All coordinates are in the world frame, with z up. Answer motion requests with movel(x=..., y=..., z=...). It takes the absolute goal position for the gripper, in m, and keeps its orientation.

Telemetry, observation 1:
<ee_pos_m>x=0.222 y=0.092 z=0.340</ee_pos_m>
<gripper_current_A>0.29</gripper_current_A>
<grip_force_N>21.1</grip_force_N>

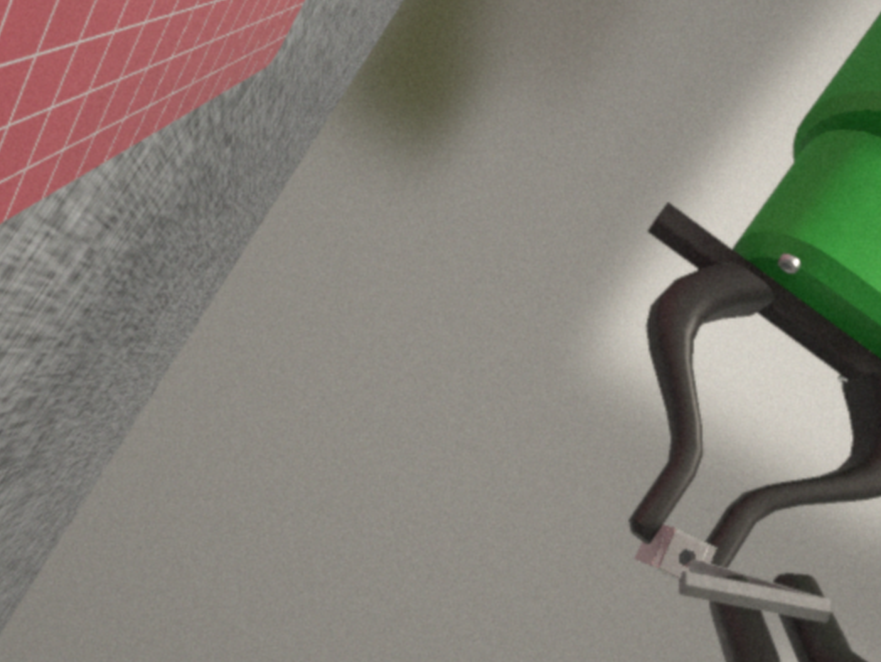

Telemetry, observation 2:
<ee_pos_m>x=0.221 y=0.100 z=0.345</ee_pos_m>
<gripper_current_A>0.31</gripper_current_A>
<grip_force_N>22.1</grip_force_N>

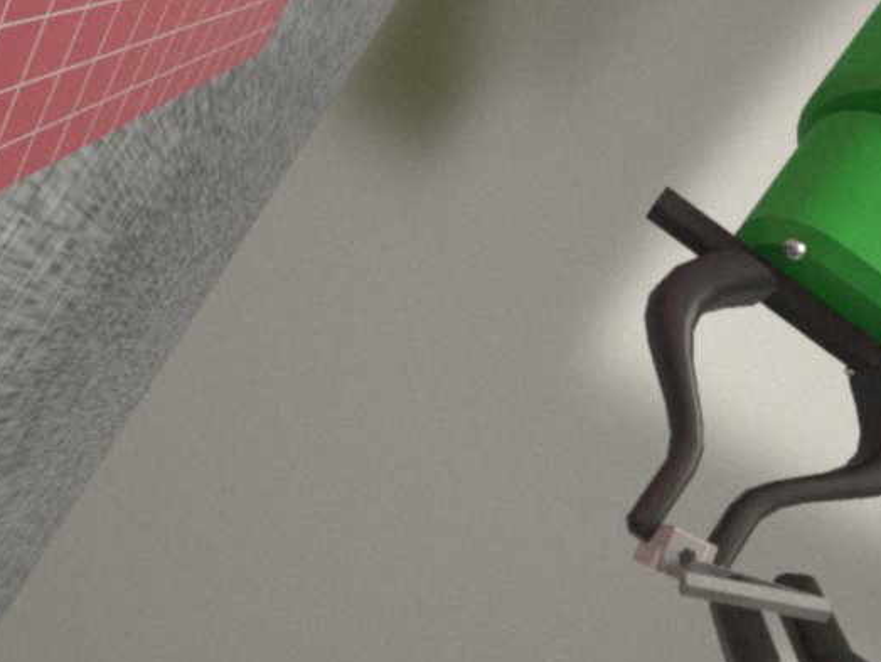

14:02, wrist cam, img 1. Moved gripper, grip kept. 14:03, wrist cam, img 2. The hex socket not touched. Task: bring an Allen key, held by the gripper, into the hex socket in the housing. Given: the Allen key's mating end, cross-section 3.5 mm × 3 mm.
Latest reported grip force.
22.1 N
